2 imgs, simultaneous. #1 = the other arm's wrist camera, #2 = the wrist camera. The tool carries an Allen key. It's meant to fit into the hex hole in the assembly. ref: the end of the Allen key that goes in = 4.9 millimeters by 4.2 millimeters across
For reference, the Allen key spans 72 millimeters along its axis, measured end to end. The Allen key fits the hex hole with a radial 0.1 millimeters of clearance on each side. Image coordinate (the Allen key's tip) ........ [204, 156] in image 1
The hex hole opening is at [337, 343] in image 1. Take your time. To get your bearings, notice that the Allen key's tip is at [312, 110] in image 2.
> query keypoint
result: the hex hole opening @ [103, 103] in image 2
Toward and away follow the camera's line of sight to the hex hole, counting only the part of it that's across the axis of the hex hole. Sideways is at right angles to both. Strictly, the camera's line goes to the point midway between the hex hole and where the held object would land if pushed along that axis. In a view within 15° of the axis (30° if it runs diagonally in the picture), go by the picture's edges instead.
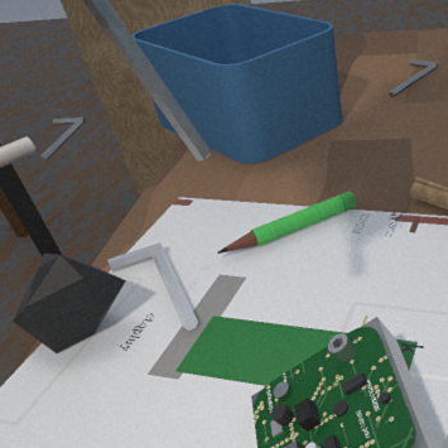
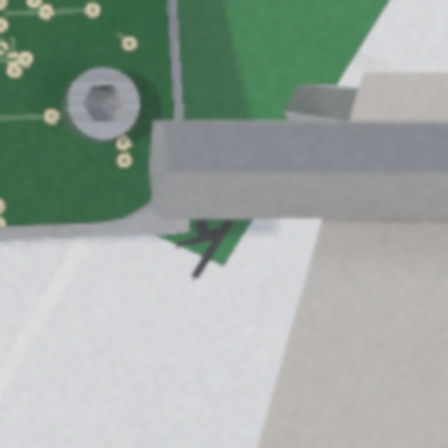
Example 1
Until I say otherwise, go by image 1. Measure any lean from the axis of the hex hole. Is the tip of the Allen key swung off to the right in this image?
No.
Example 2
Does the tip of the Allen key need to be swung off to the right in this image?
Yes.
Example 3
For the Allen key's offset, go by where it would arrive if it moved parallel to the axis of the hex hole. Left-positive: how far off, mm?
-10 mm
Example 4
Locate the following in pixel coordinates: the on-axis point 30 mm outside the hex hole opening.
[290, 294]
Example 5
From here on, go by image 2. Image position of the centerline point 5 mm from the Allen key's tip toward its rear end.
[328, 113]
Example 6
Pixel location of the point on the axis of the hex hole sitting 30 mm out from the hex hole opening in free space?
[140, 77]
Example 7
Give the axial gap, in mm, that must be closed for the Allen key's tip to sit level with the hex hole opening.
80 mm
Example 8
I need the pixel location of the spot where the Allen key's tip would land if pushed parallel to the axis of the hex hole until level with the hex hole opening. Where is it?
[155, 168]
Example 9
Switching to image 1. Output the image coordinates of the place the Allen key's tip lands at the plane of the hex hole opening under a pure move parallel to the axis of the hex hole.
[352, 321]
